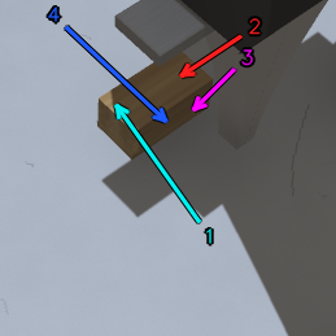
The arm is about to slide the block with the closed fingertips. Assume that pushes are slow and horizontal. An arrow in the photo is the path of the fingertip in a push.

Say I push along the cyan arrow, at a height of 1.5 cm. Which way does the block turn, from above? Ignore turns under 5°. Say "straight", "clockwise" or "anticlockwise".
clockwise

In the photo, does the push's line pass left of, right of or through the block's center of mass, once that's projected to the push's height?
Left of it

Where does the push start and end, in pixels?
From (198, 221) to (117, 106)
